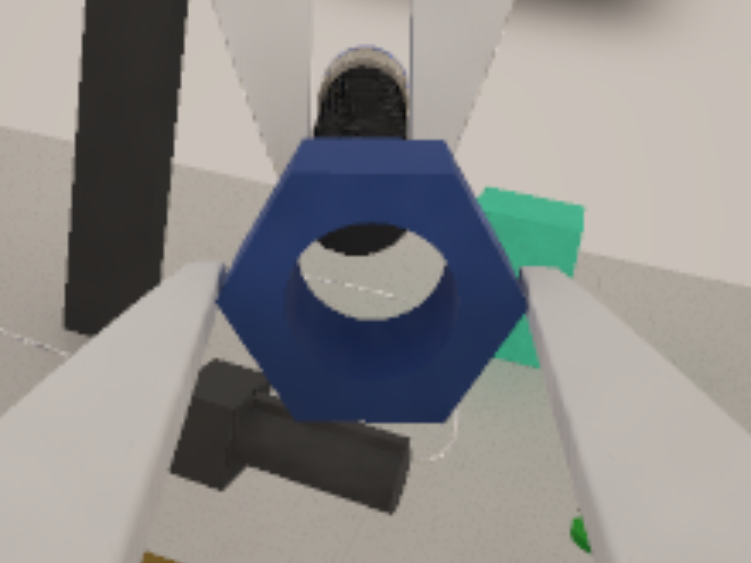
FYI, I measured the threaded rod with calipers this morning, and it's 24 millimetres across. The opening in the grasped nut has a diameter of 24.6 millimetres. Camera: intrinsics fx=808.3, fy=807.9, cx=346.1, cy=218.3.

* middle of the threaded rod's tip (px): (357, 199)
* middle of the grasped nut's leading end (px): (371, 252)
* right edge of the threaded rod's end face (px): (415, 201)
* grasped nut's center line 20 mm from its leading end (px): (371, 303)
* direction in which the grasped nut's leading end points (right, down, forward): [0.04, -0.33, 0.94]
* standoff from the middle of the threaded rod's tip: 18.1 mm
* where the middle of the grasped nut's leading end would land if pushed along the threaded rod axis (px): (372, 216)
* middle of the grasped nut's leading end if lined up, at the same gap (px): (354, 232)
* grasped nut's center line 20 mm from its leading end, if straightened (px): (371, 303)
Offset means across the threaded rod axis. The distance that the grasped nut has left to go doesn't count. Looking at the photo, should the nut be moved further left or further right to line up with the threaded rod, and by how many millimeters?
Further left, 3.0 mm
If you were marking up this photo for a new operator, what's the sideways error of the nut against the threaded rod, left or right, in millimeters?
Right, 3.0 mm
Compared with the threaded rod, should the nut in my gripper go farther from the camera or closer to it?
It should go closer to the camera.
